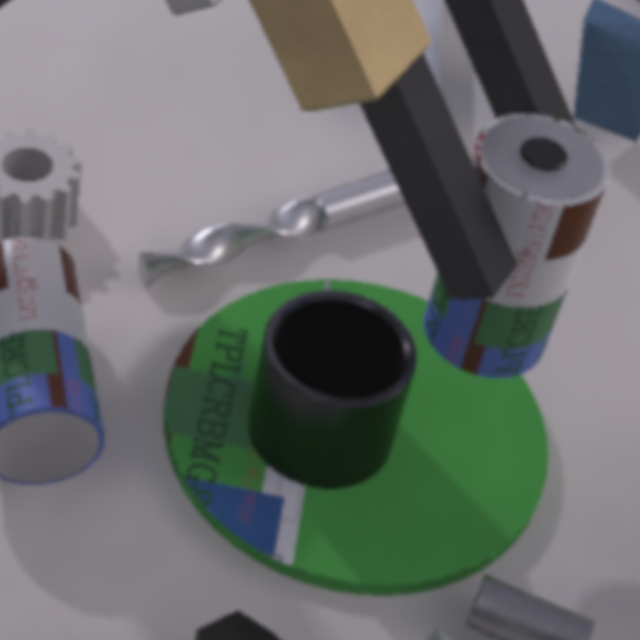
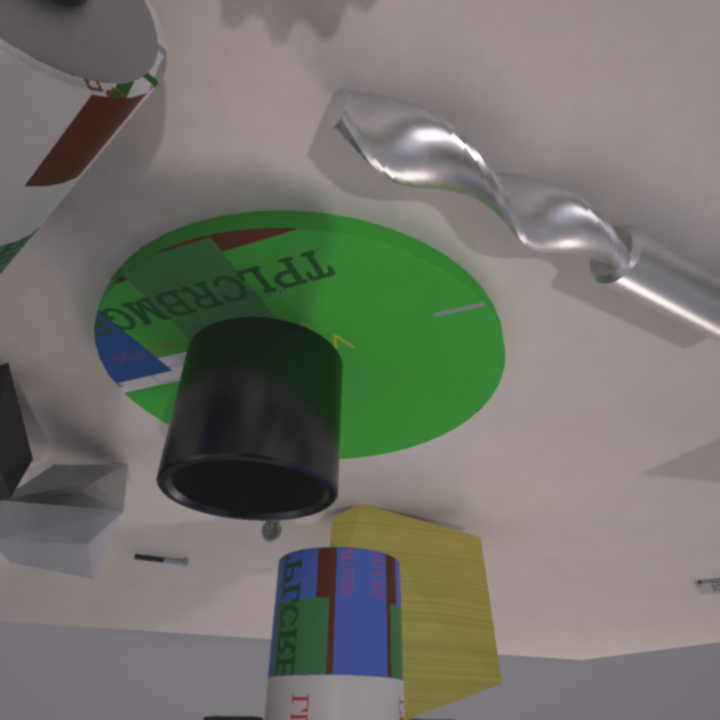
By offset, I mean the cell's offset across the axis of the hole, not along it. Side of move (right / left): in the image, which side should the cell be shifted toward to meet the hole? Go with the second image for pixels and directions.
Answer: Left
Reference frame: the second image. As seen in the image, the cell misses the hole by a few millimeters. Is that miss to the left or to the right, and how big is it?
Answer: To the right, 18.9 mm
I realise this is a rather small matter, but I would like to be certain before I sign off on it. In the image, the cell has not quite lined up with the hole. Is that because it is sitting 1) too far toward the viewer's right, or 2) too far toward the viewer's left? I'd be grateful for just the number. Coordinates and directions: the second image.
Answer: 1
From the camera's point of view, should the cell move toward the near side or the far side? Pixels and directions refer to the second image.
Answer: Toward the near side.
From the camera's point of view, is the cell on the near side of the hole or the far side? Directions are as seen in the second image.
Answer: The far side.
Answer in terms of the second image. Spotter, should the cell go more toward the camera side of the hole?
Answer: Yes
